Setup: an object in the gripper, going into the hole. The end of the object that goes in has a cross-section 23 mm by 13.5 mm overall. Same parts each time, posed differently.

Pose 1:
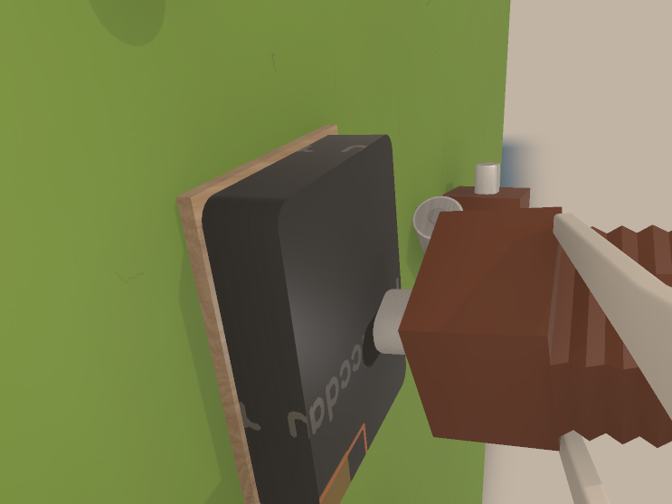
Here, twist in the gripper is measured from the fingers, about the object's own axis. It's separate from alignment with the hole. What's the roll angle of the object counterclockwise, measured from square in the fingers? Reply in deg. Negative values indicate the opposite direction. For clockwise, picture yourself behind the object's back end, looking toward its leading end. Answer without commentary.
17
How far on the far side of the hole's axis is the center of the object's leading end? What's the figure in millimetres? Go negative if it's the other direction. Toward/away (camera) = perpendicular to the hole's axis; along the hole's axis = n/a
-3
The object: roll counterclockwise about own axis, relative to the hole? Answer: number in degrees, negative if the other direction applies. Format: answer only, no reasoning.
17
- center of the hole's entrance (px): [376, 336]
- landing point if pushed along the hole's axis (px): [375, 319]
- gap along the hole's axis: 3 mm

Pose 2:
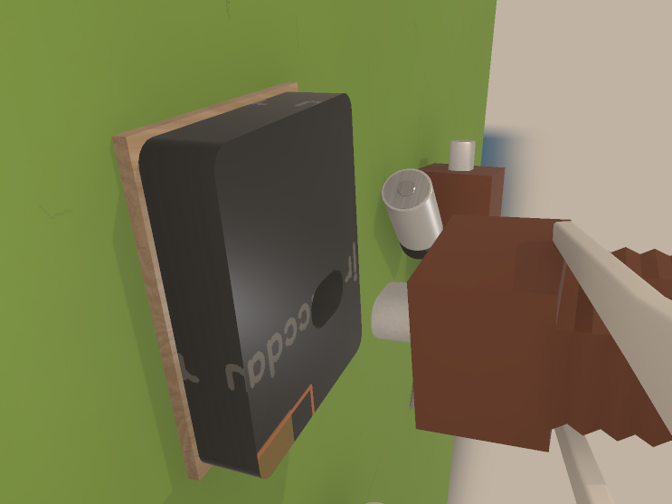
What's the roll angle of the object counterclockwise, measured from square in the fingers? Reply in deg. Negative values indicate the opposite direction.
0
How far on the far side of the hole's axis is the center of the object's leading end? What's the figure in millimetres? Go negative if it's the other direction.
2
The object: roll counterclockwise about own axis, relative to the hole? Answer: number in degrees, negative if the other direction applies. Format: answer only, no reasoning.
0
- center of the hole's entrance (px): [328, 298]
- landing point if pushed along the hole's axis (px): [330, 301]
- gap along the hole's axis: 18 mm

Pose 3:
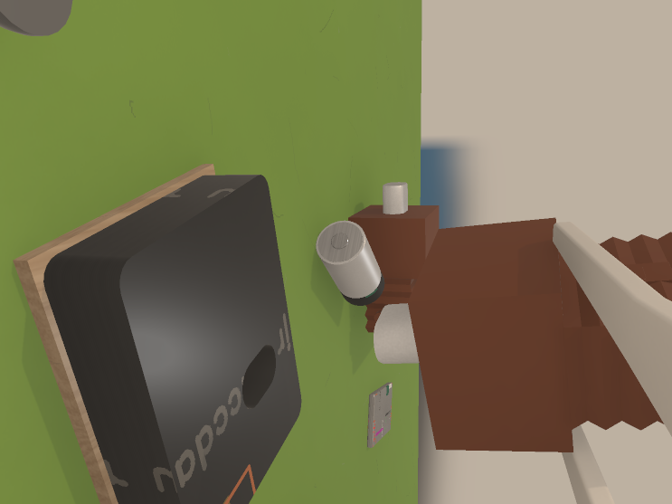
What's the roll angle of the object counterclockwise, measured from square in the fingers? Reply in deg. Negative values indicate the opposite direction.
0
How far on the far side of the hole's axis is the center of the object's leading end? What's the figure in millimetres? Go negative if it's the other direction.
0
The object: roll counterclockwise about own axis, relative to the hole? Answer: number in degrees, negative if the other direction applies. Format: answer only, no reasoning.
0
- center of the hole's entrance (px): [260, 375]
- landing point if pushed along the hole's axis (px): [265, 325]
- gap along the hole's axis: 40 mm

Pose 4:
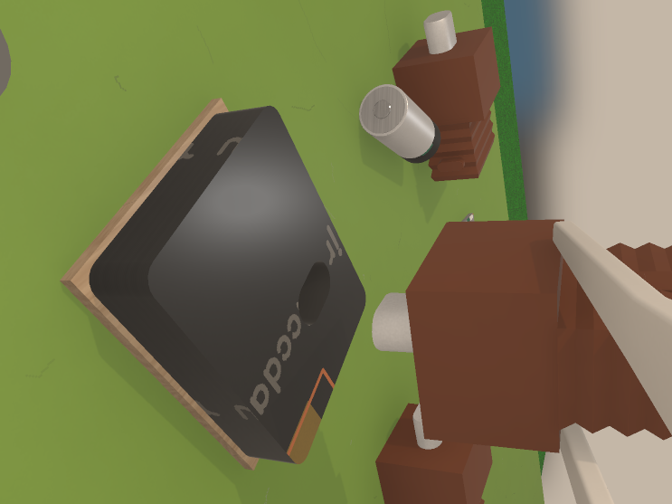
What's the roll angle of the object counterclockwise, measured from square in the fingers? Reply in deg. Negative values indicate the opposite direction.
0
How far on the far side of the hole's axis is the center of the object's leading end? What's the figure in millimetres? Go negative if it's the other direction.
-8
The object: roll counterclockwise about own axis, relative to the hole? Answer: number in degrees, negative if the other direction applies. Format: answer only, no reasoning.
-22
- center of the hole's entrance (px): [315, 292]
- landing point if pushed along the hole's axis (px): [301, 318]
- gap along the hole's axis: 30 mm
